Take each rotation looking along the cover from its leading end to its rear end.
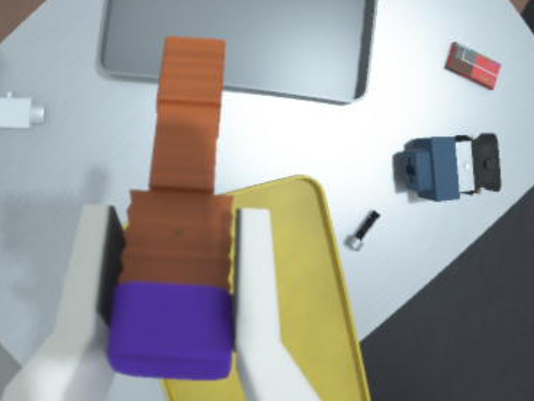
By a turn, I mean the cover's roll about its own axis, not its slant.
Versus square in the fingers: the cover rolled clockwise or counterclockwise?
Counterclockwise
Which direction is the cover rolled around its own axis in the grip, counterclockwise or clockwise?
Counterclockwise
